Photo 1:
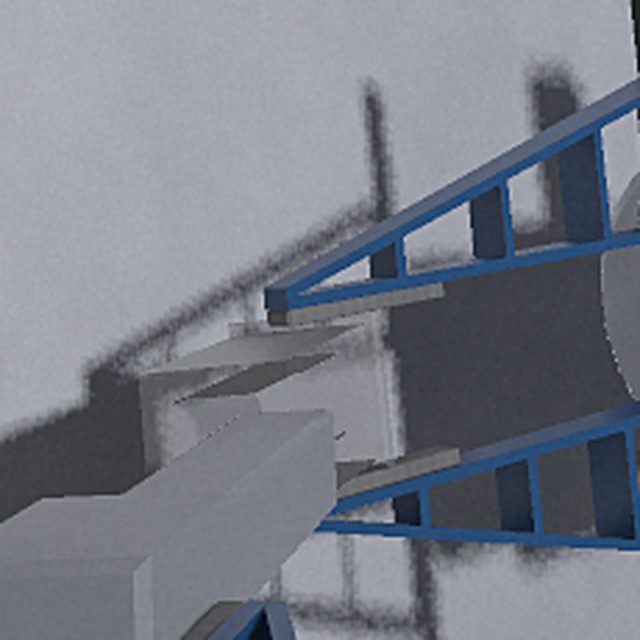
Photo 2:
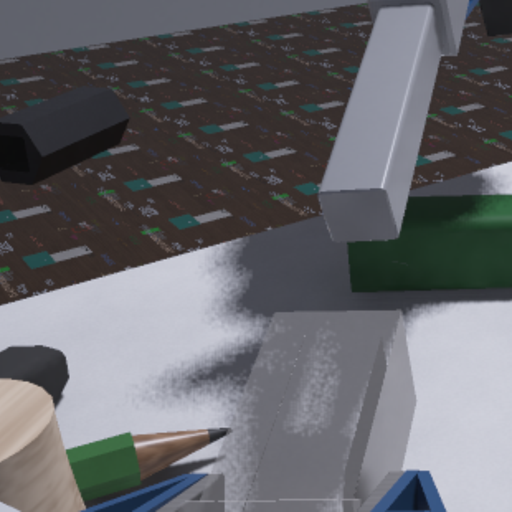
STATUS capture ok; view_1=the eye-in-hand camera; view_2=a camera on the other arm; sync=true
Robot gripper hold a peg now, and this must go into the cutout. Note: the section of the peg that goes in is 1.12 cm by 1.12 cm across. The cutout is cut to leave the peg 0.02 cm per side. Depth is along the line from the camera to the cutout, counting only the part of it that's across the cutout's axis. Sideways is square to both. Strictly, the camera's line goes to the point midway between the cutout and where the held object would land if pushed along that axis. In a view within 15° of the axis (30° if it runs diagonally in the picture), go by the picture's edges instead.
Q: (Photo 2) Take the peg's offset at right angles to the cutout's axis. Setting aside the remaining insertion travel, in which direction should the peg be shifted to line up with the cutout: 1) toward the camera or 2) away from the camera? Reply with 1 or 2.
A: 2
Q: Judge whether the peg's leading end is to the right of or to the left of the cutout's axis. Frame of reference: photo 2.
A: Left
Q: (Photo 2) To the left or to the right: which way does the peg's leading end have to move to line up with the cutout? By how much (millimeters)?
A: Right, 5 mm
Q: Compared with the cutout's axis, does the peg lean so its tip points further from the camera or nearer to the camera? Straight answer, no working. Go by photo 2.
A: Further
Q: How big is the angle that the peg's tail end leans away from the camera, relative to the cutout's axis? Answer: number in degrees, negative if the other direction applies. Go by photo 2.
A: -6
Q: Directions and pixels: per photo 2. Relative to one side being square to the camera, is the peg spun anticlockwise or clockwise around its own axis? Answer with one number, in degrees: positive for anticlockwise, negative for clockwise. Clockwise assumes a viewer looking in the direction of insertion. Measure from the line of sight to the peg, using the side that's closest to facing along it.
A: -24
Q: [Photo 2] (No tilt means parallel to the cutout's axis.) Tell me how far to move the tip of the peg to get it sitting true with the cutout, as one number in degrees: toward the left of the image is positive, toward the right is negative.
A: 2°
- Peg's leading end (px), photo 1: (286, 461)
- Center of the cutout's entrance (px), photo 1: (218, 445)
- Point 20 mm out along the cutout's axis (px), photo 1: (154, 480)
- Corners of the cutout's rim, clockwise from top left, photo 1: (169, 401), (259, 393), (268, 489), (177, 496)
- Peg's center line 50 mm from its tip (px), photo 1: (161, 571)
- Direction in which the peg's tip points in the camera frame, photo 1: [0.02, 0.07, 1.00]
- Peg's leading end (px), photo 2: (358, 217)
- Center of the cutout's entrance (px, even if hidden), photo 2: (347, 357)
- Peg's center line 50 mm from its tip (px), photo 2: (407, 42)
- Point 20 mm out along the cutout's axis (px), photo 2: (372, 274)
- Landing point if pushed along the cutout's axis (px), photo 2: (334, 285)
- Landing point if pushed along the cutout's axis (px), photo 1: (331, 432)
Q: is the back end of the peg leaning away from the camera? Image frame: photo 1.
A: no
